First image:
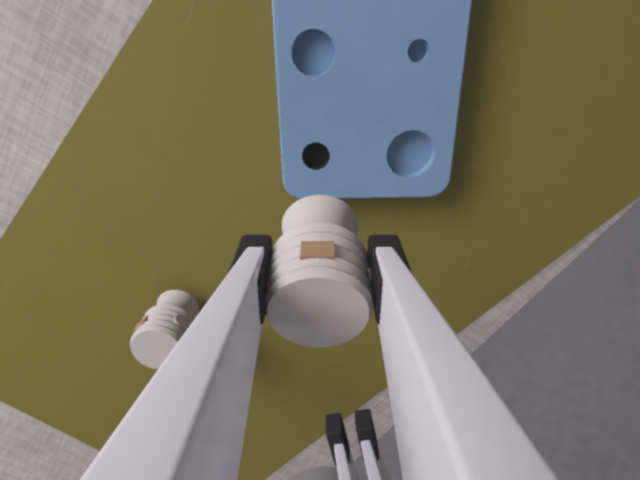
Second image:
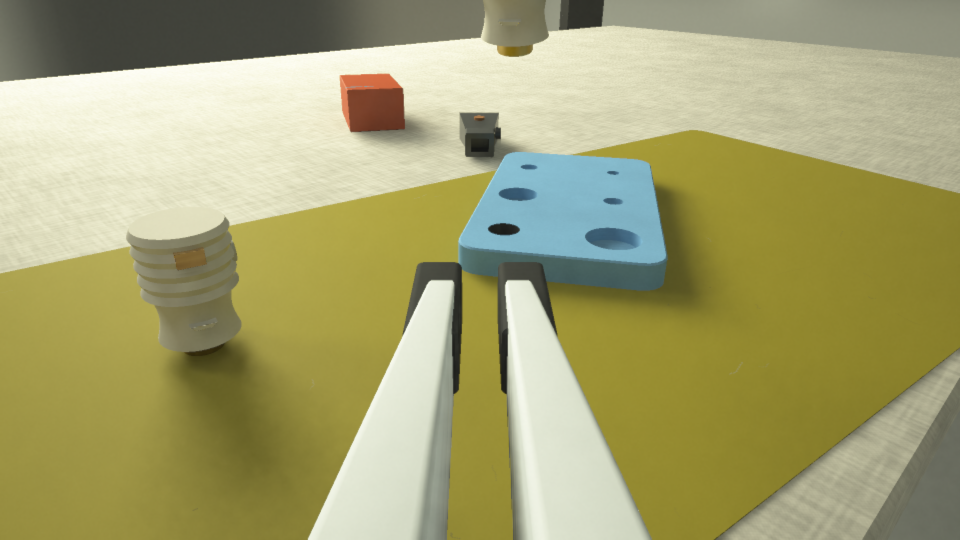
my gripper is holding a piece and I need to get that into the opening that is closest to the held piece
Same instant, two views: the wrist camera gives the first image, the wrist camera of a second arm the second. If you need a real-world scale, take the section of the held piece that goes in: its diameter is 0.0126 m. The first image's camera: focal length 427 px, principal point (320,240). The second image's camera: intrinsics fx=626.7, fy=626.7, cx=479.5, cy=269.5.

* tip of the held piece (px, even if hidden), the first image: (320,217)
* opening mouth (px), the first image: (315,156)
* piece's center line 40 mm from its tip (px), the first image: (318,312)
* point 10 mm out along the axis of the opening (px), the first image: (315,162)
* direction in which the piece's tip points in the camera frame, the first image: [0.01, -0.62, 0.79]
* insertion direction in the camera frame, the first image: [0.00, -0.45, 0.89]
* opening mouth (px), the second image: (503,229)
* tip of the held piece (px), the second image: (515,51)
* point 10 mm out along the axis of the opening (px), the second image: (504,205)
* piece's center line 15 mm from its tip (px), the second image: (514,6)
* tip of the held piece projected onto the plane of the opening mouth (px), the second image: (508,230)
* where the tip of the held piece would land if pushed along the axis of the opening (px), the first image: (320,157)
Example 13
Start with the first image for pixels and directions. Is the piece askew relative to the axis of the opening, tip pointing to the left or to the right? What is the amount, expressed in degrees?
right, 1°
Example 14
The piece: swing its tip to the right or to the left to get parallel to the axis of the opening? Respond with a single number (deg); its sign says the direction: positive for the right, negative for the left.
-1
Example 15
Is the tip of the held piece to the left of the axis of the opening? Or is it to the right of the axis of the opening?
right
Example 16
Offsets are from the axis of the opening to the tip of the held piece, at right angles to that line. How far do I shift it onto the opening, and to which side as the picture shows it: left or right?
2 mm to the left
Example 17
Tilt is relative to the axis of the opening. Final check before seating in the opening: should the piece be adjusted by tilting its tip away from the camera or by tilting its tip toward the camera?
It should be adjusted by tilting its tip 11° away from the camera.
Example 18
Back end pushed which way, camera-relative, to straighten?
Toward the camera.
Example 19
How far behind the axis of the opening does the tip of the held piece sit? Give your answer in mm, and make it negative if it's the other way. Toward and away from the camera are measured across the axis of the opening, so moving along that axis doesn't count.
1
